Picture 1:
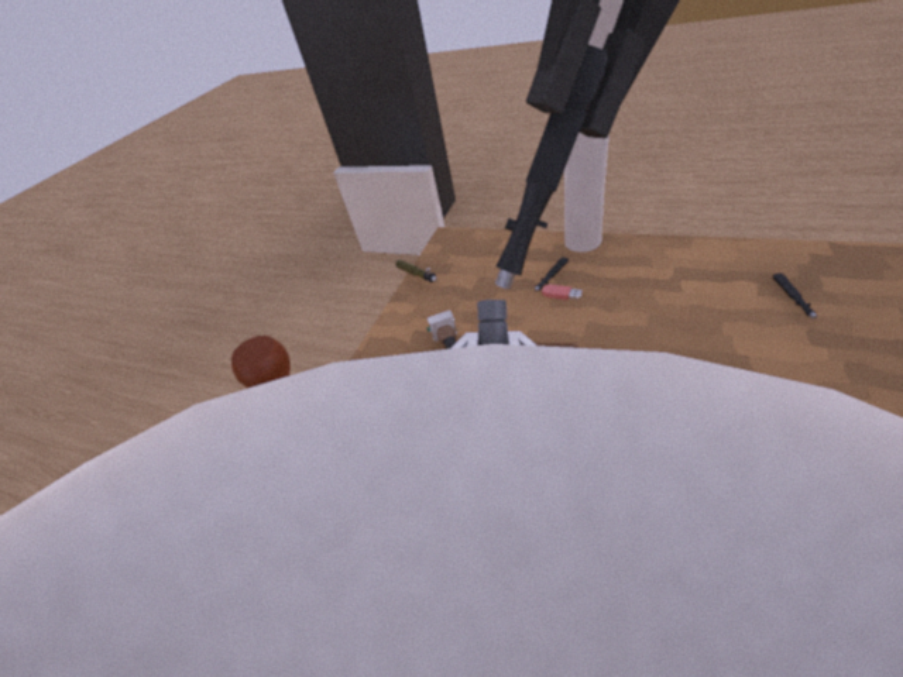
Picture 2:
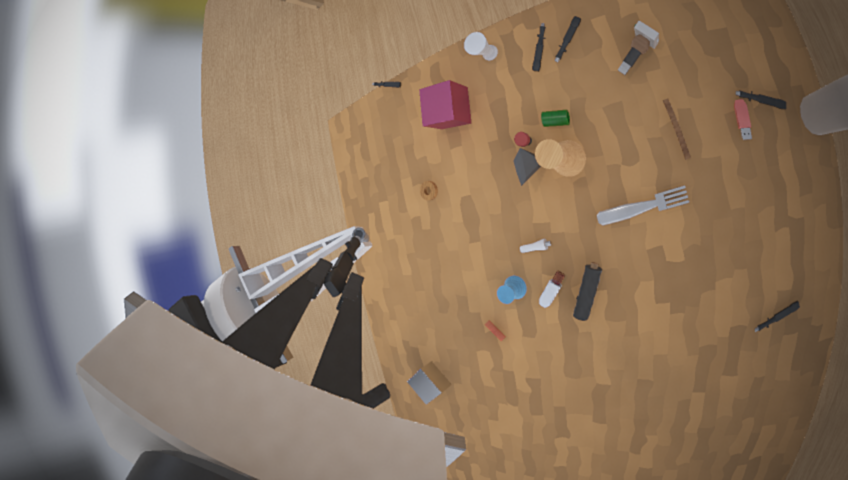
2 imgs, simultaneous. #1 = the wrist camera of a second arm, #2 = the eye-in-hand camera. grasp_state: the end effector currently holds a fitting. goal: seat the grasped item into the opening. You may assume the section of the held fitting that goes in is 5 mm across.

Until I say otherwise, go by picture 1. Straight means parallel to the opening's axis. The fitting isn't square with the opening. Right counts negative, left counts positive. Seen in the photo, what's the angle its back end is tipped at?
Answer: -23°
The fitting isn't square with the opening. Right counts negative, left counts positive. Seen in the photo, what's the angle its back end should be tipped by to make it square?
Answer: 23°
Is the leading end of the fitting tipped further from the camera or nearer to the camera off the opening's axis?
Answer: further
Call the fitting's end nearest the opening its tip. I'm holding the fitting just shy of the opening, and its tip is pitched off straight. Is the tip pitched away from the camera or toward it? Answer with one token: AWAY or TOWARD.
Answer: AWAY
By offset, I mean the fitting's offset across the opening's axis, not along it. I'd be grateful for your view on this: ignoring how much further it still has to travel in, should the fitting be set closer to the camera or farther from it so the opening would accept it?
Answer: farther
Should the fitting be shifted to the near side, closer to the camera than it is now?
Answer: No
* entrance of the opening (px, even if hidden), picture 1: [491, 300]
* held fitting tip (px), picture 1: [502, 286]
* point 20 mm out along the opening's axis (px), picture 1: [489, 236]
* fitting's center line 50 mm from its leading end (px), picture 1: [567, 115]
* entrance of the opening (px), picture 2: [358, 234]
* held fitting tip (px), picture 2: [356, 239]
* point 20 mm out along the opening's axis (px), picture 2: [353, 229]
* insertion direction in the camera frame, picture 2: [-0.05, 0.11, 0.99]
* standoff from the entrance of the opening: 4.0 mm
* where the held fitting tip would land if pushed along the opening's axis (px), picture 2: [357, 240]
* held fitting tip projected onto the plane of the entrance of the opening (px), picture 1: [502, 299]
